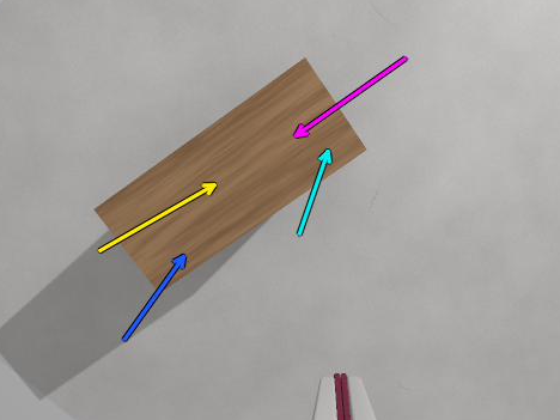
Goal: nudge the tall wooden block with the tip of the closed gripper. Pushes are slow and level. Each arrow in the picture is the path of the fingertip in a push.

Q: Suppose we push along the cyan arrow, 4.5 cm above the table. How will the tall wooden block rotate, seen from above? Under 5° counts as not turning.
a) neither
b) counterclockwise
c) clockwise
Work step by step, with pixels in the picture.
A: The push goes from (299, 233) to (328, 151).
In the picture, it goes mostly up.
The center of mass is at (242, 170).
The push's line passes right of the center of mass.
Pushing up, right of the center of mass, turns it counterclockwise.
Answer: b
